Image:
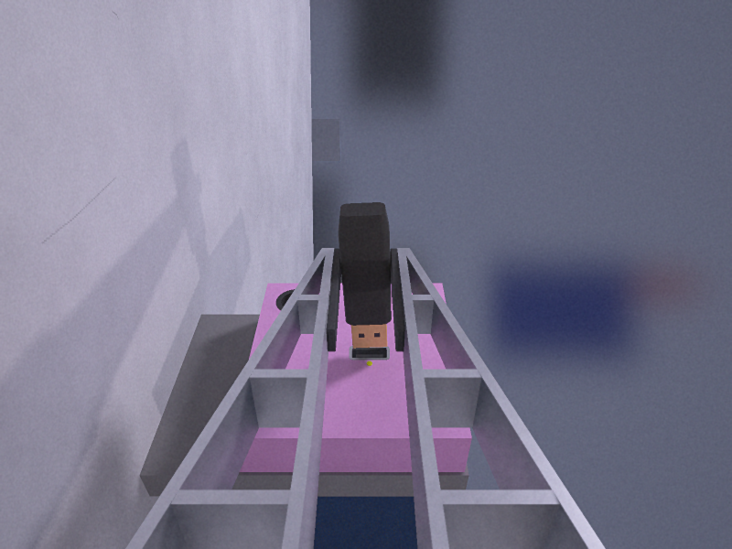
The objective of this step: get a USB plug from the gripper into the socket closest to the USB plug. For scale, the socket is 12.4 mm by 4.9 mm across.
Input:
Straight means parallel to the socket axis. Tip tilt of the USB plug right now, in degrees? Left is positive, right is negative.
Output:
-3°
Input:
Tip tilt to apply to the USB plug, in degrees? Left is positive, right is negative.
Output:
+3°
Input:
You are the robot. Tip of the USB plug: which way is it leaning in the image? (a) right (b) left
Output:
a
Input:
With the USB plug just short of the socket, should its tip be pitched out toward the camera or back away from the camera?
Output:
Back away from the camera
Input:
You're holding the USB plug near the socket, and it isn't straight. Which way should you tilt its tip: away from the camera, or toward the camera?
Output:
away
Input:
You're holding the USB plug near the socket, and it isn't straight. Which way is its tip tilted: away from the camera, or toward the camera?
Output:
toward
